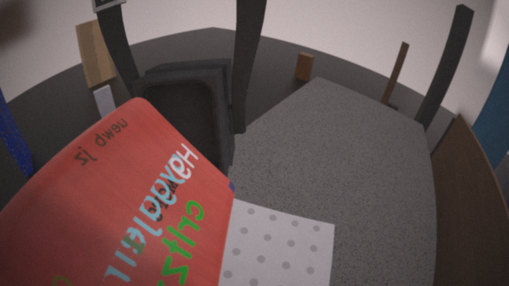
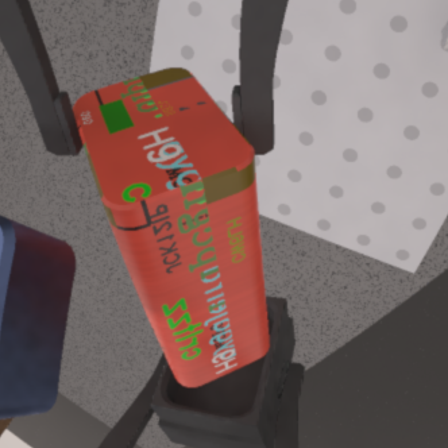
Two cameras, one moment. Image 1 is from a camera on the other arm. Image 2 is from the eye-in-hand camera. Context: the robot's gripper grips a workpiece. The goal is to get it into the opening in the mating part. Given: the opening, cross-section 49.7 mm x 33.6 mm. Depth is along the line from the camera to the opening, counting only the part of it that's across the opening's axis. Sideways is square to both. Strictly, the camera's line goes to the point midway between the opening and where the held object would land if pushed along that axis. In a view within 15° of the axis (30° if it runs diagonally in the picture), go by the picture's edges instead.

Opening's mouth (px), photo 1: [179, 136]
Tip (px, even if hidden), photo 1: [164, 166]
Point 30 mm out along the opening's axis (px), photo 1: [155, 178]
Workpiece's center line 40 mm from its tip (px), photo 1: [109, 264]
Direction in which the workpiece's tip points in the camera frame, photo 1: [0.05, -0.51, 0.86]
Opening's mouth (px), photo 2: [221, 349]
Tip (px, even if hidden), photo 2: [199, 315]
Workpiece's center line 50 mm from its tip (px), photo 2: [171, 211]
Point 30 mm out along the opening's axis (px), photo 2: [205, 304]
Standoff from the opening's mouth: 25.4 mm
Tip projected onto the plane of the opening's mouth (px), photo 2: [213, 353]
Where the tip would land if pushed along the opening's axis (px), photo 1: [184, 133]

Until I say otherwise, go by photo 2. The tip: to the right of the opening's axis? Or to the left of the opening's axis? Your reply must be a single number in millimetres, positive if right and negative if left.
-3.1

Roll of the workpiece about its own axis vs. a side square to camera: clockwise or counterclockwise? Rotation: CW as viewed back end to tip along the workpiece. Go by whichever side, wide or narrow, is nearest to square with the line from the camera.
Counterclockwise

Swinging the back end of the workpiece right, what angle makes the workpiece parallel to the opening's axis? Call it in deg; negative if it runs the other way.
-2

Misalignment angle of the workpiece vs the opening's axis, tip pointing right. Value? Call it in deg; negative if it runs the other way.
-2

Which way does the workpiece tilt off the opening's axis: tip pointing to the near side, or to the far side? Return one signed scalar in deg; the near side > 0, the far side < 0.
-2

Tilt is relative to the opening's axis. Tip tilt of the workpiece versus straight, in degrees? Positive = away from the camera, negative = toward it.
+2°

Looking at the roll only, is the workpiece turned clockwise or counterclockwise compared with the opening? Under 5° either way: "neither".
Counterclockwise

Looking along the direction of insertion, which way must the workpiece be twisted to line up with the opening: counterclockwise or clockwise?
clockwise

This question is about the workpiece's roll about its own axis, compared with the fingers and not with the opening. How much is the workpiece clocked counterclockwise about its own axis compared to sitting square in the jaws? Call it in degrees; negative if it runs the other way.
+31
